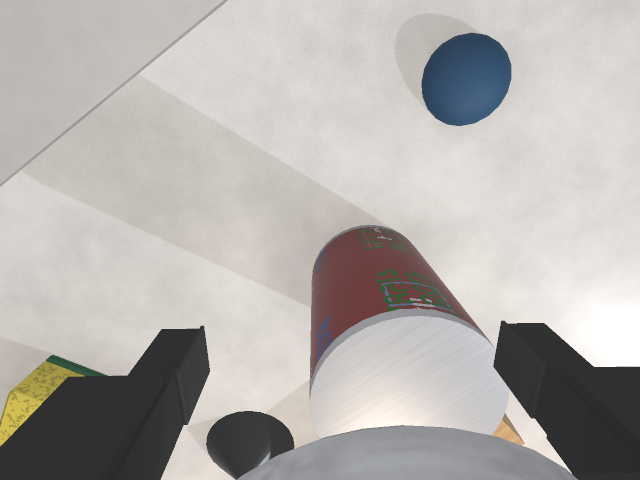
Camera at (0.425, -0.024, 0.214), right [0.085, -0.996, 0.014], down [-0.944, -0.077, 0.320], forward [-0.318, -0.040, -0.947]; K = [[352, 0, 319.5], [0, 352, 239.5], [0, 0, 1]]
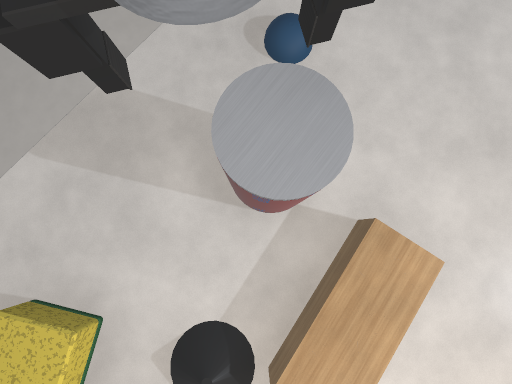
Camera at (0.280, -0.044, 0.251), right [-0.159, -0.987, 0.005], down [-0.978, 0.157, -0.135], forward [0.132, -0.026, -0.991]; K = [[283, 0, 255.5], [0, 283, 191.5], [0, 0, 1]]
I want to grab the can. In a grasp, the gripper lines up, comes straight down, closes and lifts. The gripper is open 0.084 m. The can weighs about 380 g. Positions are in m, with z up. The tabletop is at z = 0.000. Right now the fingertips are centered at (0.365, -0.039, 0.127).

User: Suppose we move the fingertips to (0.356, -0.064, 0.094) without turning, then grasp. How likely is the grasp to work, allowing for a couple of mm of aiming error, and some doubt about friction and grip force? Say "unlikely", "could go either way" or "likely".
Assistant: could go either way

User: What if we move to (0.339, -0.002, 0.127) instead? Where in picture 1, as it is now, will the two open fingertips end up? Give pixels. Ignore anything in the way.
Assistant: (85, 412) and (357, 407)

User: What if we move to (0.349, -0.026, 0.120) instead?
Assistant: (174, 372) and (434, 367)
